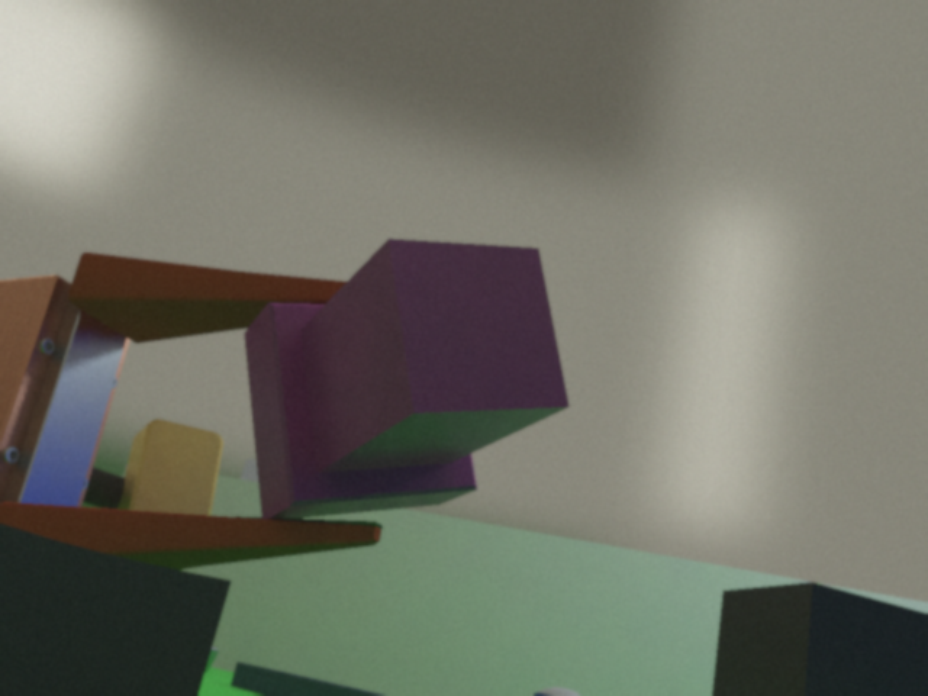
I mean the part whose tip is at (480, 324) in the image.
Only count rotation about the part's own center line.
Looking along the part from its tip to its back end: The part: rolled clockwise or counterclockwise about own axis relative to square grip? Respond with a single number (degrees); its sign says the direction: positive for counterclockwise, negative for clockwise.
18

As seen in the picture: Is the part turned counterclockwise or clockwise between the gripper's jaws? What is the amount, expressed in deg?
Counterclockwise, 18 degrees

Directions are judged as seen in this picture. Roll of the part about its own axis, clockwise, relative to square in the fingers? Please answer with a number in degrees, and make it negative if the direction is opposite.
-18

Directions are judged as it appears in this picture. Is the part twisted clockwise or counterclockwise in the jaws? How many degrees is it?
Counterclockwise, 18 degrees
